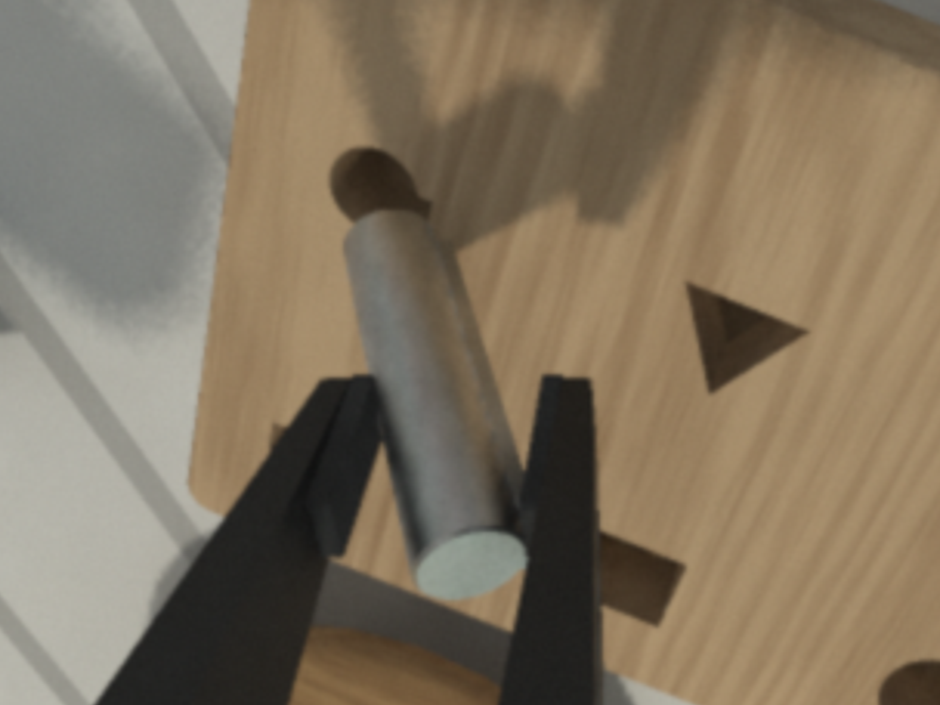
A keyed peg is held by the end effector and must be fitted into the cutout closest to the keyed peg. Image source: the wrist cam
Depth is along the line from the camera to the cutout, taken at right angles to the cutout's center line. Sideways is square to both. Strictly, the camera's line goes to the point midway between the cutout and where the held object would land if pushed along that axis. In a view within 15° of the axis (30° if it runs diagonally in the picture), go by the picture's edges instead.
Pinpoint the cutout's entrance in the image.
(373, 190)
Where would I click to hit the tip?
(389, 243)
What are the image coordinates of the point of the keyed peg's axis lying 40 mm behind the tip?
(456, 508)
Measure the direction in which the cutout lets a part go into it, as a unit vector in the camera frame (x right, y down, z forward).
[0.18, -0.47, 0.86]
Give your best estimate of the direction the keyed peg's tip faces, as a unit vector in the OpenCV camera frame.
[-0.35, -0.67, 0.66]
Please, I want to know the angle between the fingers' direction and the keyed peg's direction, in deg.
21°
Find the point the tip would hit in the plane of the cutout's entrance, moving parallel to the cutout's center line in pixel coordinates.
(403, 230)
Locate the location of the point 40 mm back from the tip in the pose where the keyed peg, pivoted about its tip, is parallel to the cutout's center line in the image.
(192, 434)
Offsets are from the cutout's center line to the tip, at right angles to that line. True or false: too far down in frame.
True
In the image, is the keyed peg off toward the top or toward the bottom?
Bottom
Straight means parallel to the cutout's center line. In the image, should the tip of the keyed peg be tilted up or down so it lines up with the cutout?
down
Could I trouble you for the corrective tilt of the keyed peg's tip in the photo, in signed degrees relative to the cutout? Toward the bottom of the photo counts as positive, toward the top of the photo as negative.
+32°
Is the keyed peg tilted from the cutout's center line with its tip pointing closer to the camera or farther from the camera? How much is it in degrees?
farther, 14°
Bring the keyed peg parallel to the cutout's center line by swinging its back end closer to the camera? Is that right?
no
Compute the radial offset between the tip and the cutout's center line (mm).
5.8 mm
